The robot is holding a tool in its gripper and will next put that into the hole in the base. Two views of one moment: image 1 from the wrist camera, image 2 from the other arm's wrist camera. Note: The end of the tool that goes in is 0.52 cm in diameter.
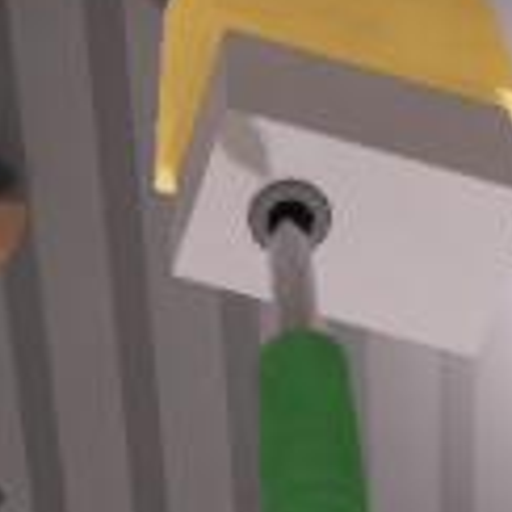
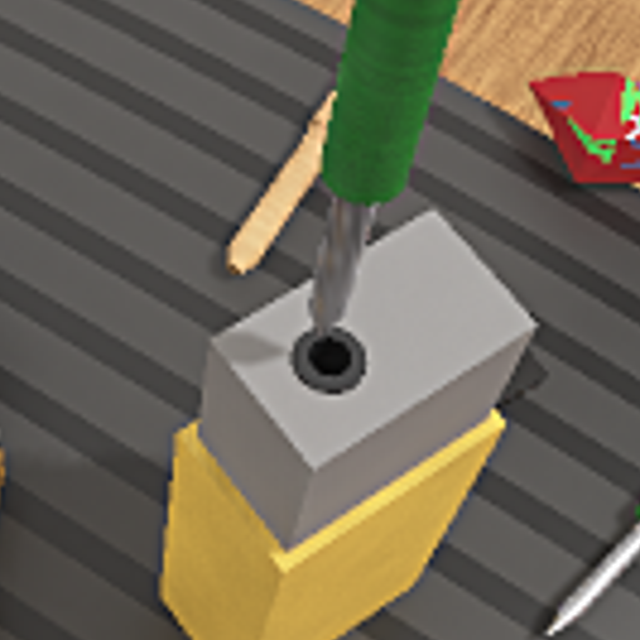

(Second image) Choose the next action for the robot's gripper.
Move the tool 2.2 mm right. Then guide it straight in.
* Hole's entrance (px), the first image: [290, 220]
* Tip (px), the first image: [286, 220]
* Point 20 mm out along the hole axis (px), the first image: [297, 291]
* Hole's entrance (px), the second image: [330, 357]
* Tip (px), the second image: [319, 335]
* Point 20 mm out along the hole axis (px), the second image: [351, 281]
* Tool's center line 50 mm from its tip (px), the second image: [379, 106]
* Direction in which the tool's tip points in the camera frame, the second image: [-0.01, 0.39, 0.92]
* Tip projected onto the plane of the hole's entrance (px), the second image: [315, 351]
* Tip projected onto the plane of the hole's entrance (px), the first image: [285, 205]
